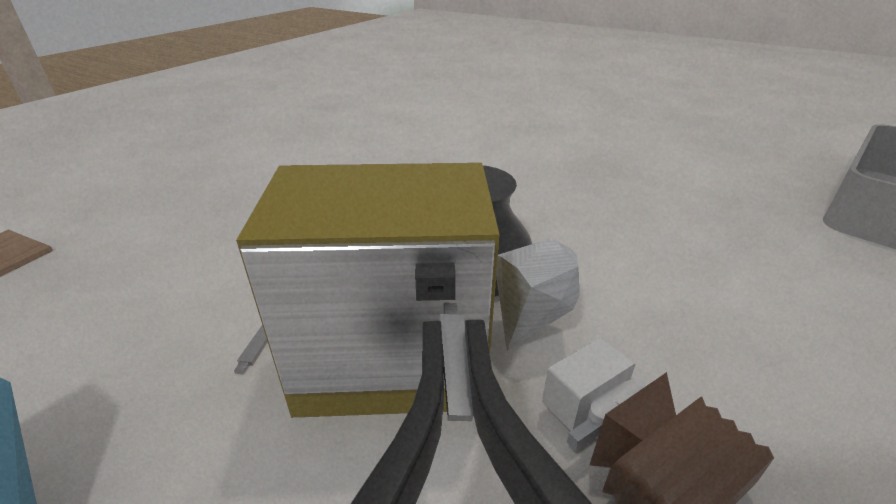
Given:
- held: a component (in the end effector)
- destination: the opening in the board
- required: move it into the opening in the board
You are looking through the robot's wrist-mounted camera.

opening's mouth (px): [435, 289]
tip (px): [449, 304]
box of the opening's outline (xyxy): [427, 285, 443, 292]
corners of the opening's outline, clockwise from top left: [427, 286], [443, 285], [443, 292], [427, 292]
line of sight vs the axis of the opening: 39°
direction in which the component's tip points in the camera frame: [-0.07, -0.59, 0.81]
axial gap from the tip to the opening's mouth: 2.1 mm
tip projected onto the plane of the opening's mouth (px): [449, 299]
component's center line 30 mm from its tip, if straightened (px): [456, 397]
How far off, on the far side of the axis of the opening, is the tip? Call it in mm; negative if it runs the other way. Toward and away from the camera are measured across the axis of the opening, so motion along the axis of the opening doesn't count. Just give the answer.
3.9
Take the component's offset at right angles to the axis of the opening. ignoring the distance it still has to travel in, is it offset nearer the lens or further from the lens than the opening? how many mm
further from the lens, 3.9 mm
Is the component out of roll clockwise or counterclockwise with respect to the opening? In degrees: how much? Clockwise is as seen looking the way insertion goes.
clockwise, 7°
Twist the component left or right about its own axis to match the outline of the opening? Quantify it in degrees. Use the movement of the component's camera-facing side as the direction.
left, 7°
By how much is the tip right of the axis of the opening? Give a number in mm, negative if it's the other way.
3.6
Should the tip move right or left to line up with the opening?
left
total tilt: 1°
